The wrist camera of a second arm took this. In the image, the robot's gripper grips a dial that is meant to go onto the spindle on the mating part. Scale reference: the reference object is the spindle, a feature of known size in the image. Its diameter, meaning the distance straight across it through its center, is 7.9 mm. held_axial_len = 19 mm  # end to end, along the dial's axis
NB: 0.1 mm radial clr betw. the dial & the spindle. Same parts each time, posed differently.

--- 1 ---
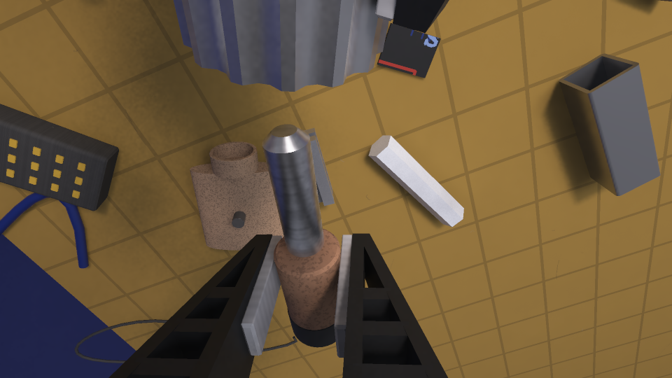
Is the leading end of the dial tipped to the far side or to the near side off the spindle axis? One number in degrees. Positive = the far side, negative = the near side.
+12
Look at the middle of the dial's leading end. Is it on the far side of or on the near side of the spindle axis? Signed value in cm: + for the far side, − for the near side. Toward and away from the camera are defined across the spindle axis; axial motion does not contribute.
+0.39

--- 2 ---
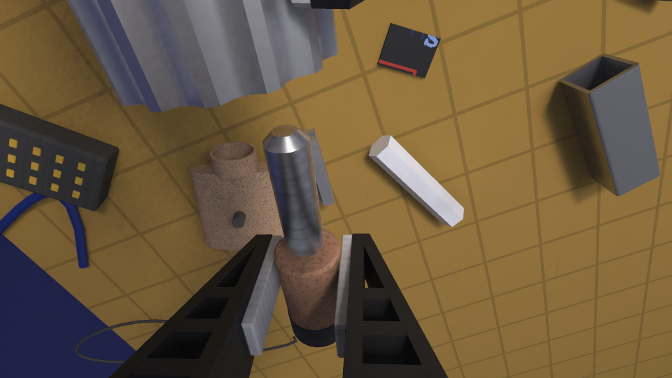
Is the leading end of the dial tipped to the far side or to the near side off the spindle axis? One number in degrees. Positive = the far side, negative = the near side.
-2
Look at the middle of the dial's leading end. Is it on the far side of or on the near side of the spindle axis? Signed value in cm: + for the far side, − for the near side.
-0.24

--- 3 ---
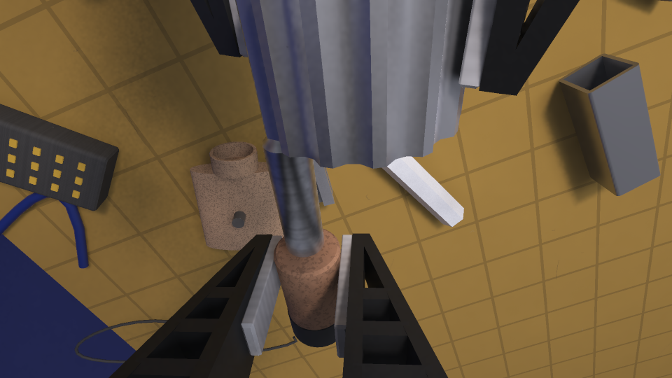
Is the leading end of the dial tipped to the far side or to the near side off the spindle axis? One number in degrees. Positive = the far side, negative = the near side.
0
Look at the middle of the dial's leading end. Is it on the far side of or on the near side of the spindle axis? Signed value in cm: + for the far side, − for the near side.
-0.31

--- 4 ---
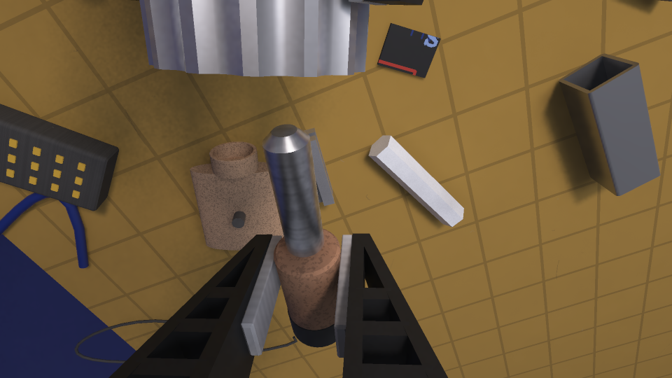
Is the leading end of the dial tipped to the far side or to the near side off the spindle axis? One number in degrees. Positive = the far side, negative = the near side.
-14
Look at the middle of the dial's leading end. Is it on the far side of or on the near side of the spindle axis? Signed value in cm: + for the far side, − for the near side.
-0.08
